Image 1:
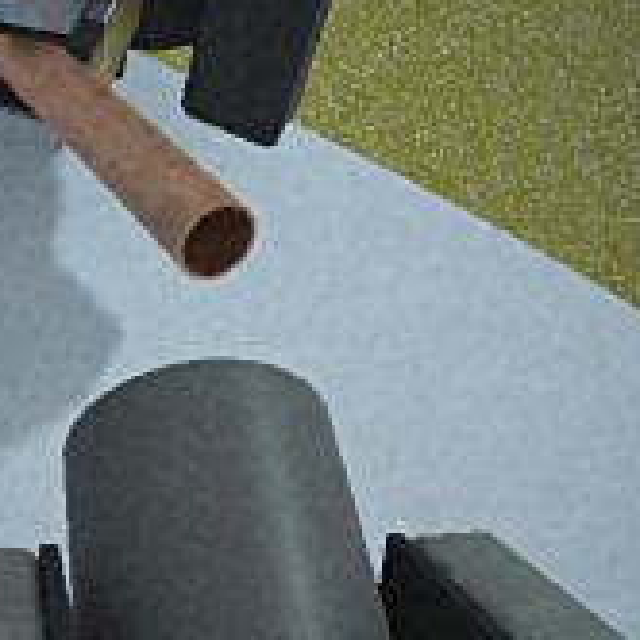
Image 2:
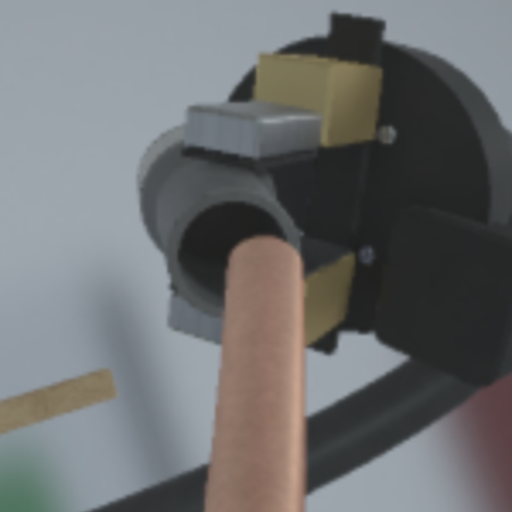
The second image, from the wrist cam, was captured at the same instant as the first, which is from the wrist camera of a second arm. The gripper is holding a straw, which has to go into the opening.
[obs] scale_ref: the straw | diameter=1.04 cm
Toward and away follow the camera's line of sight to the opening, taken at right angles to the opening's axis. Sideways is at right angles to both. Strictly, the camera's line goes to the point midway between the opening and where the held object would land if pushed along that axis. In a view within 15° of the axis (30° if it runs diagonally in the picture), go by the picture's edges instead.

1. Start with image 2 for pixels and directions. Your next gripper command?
Swing the straw's back end 17° right and 12° towards the camera, pivoting on its tip. Shift the straw 3.5 mm left and 6.5 mm away from the camera. Then slide it straight in.
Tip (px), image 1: (218, 242)
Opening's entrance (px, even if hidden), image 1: (197, 447)
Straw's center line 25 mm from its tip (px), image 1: (123, 149)
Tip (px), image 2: (265, 268)
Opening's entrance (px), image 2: (234, 255)
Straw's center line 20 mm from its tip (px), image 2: (262, 364)
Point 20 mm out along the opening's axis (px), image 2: (252, 293)
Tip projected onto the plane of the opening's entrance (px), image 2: (234, 215)
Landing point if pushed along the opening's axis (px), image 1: (272, 450)
